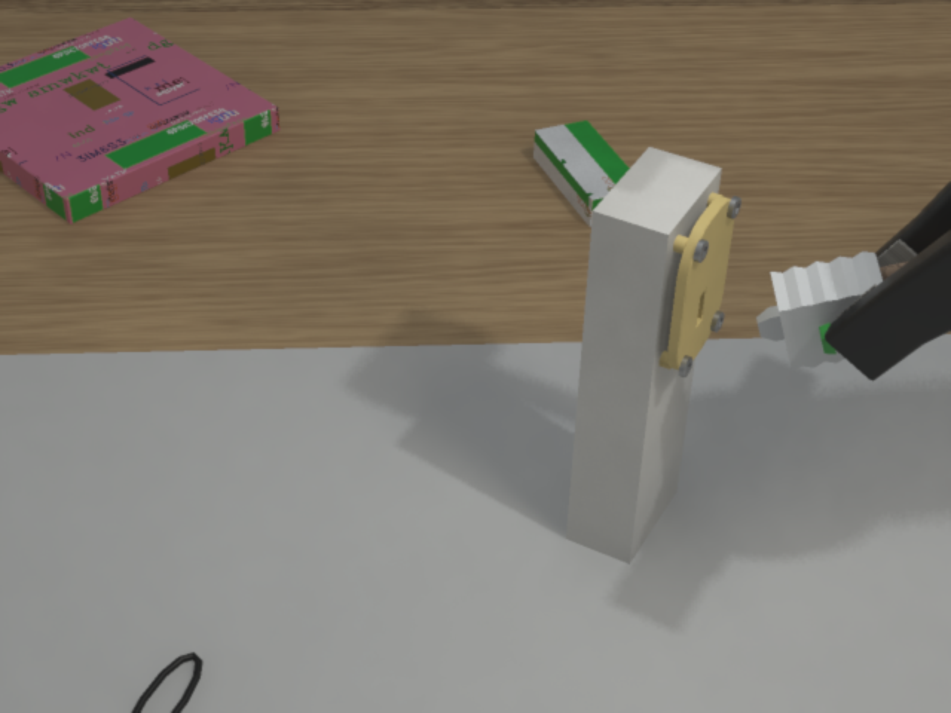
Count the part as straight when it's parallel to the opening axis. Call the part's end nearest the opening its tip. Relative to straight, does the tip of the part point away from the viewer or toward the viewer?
toward
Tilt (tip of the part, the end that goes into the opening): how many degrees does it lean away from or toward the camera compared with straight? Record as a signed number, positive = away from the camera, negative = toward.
-11°
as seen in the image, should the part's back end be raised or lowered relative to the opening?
it should be lowered.
